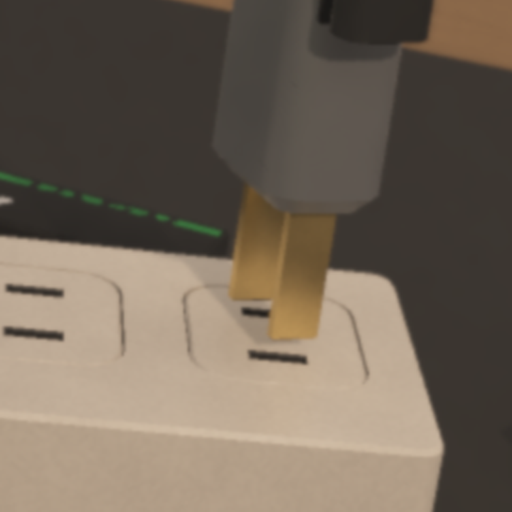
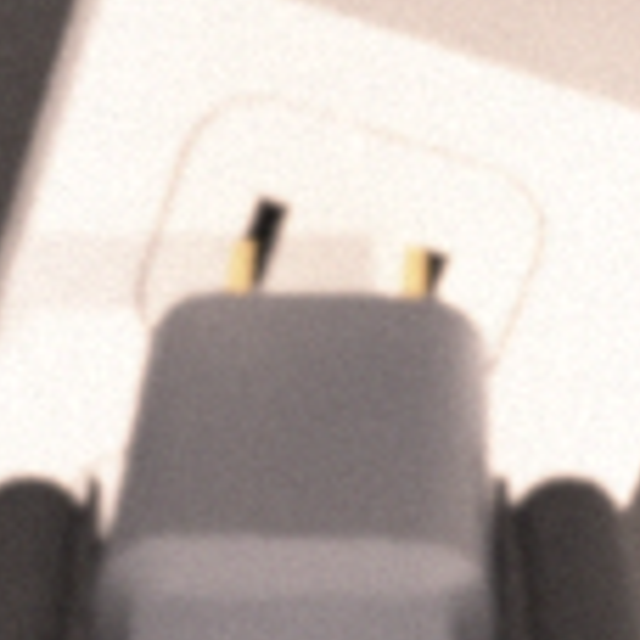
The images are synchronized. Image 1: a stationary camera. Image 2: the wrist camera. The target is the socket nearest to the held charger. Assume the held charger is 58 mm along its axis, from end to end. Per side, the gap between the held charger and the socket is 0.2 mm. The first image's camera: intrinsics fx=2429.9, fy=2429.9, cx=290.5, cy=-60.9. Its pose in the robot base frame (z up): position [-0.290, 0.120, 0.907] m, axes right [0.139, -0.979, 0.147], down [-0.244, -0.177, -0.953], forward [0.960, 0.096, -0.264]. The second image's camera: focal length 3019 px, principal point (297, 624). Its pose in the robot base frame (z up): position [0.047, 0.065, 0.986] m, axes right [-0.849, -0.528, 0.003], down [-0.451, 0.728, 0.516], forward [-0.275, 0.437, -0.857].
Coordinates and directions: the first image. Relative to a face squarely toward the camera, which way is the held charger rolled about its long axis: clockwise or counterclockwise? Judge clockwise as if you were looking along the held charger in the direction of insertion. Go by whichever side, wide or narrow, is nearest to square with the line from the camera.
counterclockwise

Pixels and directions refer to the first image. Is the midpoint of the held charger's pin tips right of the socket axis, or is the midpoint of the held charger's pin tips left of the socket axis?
left

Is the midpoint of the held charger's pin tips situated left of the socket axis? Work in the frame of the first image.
yes

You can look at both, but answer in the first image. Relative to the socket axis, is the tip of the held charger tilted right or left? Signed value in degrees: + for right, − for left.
0

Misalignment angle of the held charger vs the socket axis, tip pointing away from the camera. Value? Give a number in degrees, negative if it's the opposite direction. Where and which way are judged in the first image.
-3

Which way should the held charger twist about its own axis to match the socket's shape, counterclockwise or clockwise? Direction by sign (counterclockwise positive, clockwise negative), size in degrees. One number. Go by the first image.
-19

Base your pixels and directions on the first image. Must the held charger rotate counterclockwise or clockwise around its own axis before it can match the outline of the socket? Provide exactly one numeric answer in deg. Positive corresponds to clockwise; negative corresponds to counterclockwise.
+19

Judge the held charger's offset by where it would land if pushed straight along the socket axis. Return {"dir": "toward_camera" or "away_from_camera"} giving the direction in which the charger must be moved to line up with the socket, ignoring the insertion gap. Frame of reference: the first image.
{"dir": "toward_camera"}

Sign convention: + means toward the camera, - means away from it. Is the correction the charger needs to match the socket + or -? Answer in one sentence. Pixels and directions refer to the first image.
The correction is +.

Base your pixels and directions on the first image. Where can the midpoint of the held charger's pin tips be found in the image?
(271, 318)

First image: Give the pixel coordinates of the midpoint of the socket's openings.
(273, 335)

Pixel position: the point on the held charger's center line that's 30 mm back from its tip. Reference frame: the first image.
(305, 94)

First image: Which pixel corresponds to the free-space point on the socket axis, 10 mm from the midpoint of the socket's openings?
(285, 263)

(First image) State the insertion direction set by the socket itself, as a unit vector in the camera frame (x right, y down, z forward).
[-0.15, 0.95, 0.26]

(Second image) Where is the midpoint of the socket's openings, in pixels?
(339, 267)

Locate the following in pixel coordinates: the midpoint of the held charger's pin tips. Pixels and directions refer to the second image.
(328, 281)

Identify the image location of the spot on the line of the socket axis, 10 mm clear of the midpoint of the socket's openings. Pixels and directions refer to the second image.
(341, 325)

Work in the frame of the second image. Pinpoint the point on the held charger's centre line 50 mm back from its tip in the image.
(297, 612)

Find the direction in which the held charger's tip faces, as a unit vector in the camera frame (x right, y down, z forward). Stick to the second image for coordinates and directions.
[0.05, -0.50, 0.86]

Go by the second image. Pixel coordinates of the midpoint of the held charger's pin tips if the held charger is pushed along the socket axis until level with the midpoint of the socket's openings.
(327, 270)

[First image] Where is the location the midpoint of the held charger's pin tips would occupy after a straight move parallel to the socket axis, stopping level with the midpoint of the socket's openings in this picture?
(269, 332)
